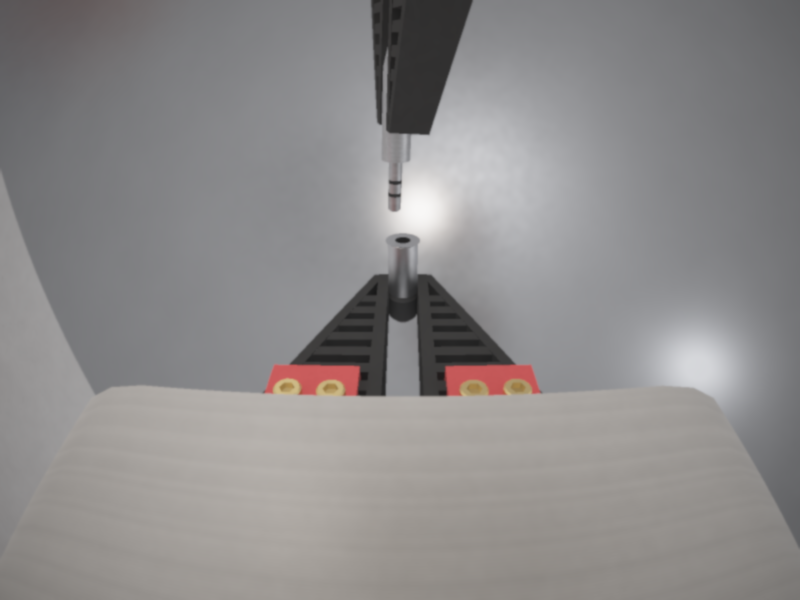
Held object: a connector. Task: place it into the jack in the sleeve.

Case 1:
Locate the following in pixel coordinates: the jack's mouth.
[402, 240]

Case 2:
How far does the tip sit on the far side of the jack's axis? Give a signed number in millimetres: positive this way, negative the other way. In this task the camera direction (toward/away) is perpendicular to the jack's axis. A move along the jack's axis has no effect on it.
7

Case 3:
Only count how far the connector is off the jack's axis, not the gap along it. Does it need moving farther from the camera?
No.

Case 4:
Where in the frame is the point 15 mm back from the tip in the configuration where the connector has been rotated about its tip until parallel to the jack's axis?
[393, 155]

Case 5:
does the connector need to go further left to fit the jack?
no

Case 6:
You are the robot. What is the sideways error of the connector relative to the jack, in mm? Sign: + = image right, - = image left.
-2 mm

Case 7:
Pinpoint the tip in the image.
[394, 210]

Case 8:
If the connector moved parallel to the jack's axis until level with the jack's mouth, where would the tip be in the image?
[394, 228]

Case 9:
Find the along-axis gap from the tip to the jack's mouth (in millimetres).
5 mm

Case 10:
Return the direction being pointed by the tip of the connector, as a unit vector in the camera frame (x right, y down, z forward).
[-0.03, 0.85, 0.52]

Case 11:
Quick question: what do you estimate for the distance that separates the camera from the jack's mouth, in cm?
11.7 cm

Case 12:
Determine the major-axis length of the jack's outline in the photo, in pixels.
15 px

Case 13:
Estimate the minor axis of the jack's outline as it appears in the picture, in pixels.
7 px

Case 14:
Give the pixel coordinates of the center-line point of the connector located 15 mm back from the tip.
[395, 155]
